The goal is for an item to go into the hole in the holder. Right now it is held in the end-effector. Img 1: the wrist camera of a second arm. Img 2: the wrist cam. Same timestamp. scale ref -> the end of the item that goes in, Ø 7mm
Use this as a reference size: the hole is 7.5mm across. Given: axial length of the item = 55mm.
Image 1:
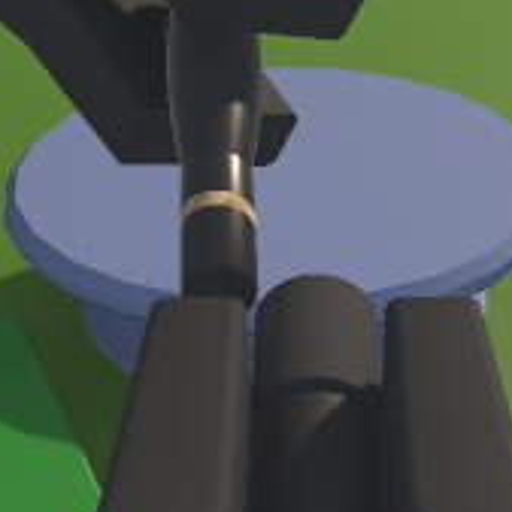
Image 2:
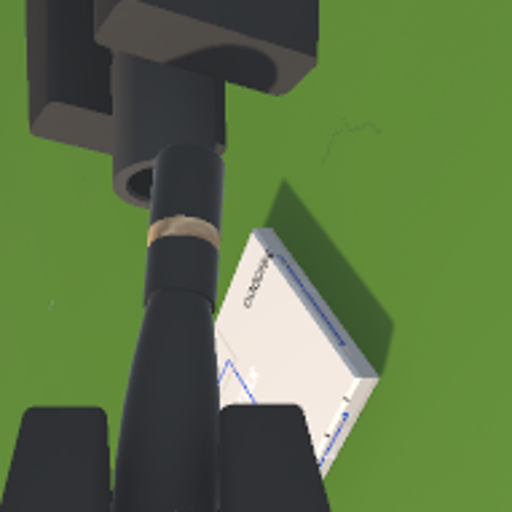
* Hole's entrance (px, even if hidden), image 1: [316, 323]
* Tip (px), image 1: [219, 294]
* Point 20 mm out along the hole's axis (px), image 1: [315, 192]
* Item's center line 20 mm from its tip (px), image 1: [216, 146]
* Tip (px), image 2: [189, 163]
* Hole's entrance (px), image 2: [164, 185]
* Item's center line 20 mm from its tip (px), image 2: [175, 354]
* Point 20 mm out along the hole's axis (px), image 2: [166, 371]
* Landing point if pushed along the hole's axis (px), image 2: [189, 143]
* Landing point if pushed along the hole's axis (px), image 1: [218, 309]

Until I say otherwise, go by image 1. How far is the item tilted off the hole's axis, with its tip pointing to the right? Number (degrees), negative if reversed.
3

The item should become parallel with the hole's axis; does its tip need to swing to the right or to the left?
Left

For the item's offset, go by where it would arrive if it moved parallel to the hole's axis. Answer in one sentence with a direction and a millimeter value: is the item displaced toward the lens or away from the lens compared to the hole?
It is displaced 1.1 mm toward the lens.

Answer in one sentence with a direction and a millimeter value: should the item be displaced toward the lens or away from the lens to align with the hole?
It should be displaced 1.1 mm away from the lens.

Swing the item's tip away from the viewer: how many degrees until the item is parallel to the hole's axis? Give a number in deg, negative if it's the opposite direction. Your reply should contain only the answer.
-7

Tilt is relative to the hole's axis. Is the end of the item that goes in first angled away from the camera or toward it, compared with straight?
away
